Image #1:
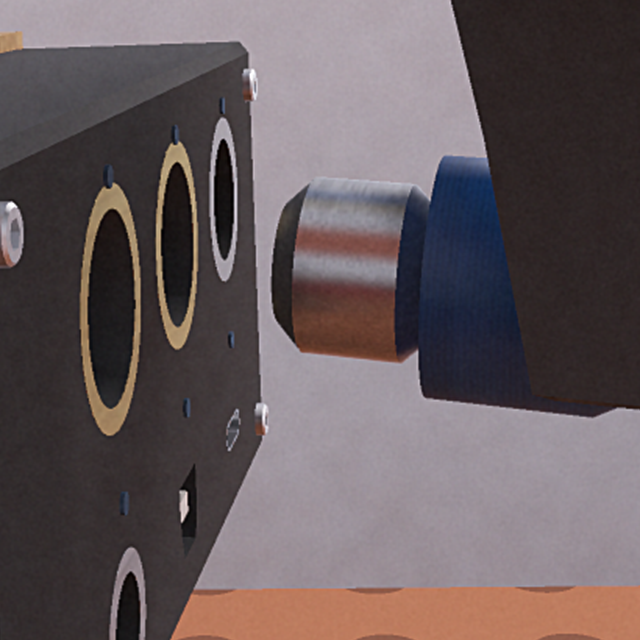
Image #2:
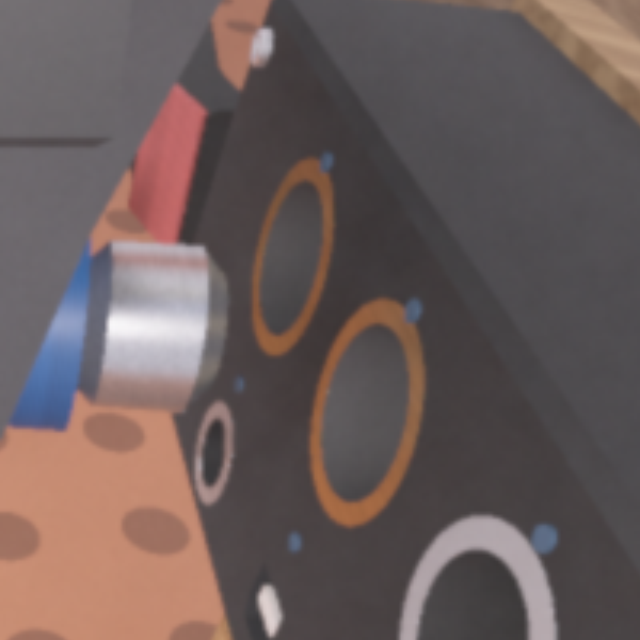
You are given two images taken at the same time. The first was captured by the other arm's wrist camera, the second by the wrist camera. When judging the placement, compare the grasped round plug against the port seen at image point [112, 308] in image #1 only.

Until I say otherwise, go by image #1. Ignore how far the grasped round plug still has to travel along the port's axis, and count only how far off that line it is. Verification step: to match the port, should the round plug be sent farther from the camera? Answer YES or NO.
NO
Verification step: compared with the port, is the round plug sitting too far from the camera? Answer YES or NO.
YES
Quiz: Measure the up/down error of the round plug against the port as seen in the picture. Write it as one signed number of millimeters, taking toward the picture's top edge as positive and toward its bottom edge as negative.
+4.1 mm
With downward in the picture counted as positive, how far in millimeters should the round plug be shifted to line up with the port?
+4.1 mm
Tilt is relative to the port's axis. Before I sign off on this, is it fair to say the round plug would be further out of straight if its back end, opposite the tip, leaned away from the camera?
No
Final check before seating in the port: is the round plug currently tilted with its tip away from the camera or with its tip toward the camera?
It is tilted with its tip 4° away from the camera.
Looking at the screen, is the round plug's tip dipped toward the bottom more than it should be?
No
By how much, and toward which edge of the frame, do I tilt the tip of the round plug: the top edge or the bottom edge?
5° toward the bottom edge
